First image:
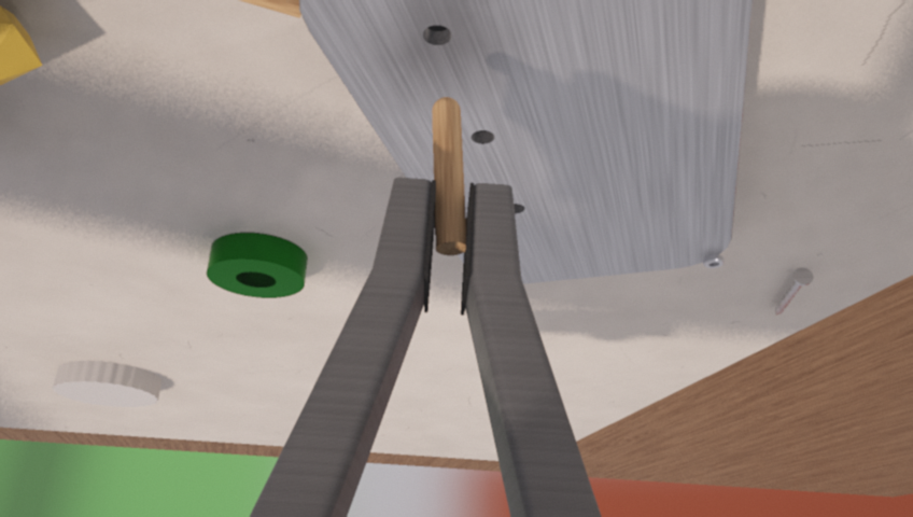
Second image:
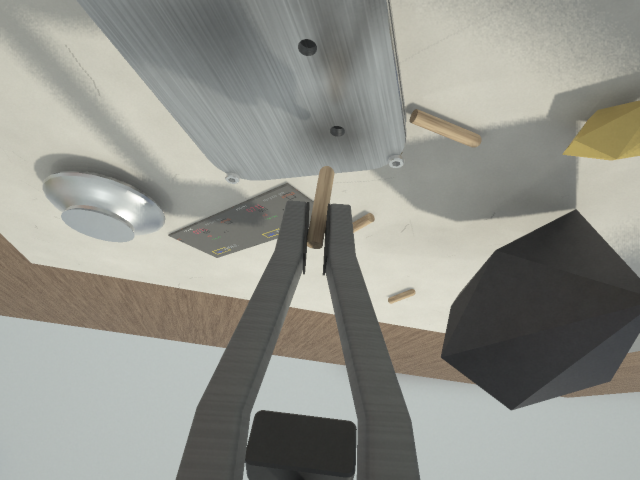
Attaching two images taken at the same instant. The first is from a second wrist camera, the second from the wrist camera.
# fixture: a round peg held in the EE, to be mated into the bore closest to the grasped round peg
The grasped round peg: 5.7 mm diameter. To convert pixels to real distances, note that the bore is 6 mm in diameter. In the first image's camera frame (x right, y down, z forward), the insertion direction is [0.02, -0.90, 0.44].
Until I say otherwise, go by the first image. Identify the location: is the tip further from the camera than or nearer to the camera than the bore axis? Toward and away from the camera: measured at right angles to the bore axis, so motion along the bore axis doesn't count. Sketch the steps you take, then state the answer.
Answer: The first image: tip at (446, 100), bore at (437, 35)
The second image: tip at (327, 167), bore at (337, 131)
Let g be the gap along the axis, d the offset away from the first image's camera, and s the offset to the right in the first image
s ≈ 2.2 mm
In the first image it looks 12.2 mm out along the axis: 0.74 g + 0.68 d - 0.01 s = 12.2
In the second image it looks 13.4 mm out along the axis: 0.74 g - 0.67 d - 0.01 s = 13.4
Solving: g = 17.3 mm, d = -0.9 mm
Answer: nearer
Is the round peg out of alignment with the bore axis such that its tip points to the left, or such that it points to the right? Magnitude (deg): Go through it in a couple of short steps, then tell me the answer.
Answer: Tip at (446, 100)
30 mm back along its center line: (450, 235)
If it were straight, that would be at (442, 235)
The difference has a component of 8.9 px to the right
At about 5.57 px/mm, that's 8.9 / 5.57 = 1.6 mm
Its rear end leans asin(1.6 / 30) = 3° that way, so its tip points to the left
Answer: left, 3 degrees
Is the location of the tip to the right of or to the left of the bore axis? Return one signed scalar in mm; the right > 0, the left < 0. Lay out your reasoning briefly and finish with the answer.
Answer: Tip at (446, 100), bore at (437, 35)
Gap along the axis ≈ 17.3 mm
Pushed straight in, it lands at (447, 33)
Its miss has a component of 10.6 px to the right
Scale that way ≈ 4.8 px/mm
Offset = 10.6 / 4.8 = 2.2 mm
Answer: 2.2
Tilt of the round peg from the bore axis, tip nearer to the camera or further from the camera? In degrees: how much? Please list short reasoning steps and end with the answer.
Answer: If it were straight, the round peg would be seen about 52° from end-on
It's seen about 52° from end-on
Its rear end leans 52 - 52 = 0°
Answer: 0 degrees
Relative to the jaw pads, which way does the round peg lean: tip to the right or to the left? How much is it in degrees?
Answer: left, 5 degrees
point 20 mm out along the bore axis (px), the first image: (434, 113)
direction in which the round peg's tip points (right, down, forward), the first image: [-0.04, -0.90, 0.44]
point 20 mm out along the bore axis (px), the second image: (333, 172)
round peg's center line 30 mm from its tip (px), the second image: (315, 238)
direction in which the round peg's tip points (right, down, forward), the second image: [0.15, -0.88, 0.45]
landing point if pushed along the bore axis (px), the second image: (331, 132)
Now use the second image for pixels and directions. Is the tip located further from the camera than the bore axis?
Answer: yes
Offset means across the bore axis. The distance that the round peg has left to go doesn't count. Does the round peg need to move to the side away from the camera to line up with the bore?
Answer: No
